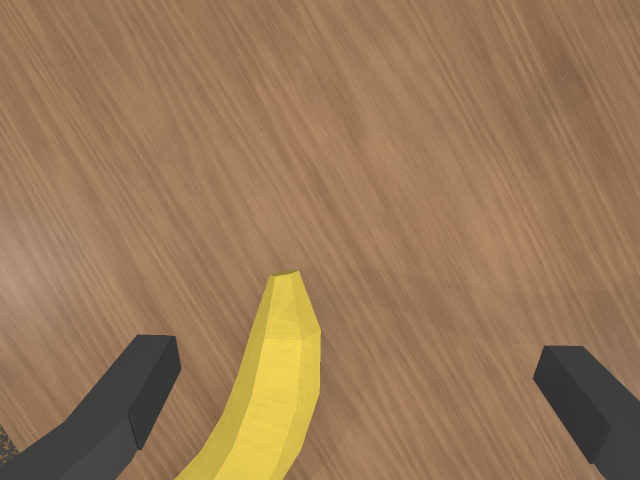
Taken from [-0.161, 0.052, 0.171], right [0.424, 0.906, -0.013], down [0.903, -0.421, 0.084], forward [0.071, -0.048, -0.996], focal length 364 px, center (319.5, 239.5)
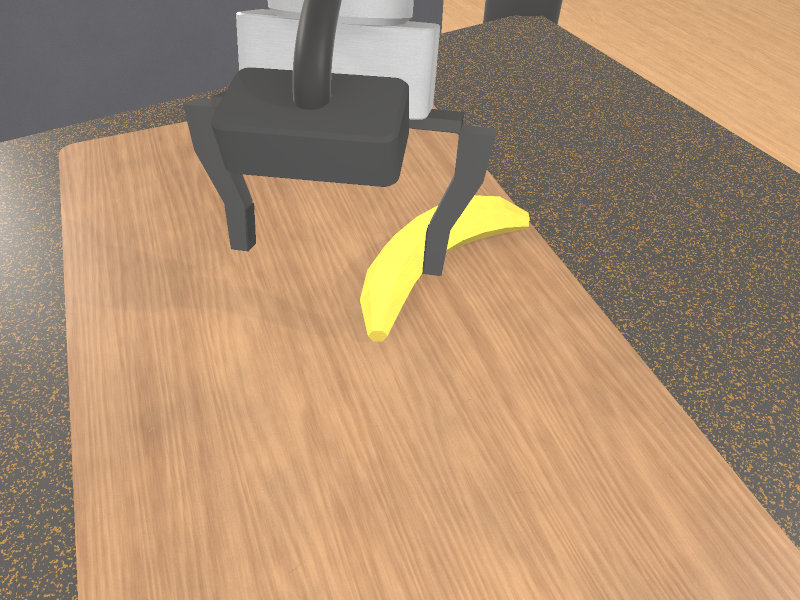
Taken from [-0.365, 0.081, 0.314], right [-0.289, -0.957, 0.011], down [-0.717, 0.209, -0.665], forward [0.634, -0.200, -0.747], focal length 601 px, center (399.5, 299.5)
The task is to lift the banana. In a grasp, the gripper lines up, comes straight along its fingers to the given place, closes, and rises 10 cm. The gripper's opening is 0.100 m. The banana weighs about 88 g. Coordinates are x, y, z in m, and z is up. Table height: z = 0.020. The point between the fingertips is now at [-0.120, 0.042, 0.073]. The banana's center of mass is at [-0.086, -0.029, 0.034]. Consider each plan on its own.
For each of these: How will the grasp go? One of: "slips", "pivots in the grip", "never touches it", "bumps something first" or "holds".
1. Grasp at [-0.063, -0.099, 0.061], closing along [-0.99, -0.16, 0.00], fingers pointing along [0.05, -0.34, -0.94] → never touches it
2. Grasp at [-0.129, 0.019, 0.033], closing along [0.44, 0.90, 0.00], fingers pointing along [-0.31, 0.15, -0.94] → holds
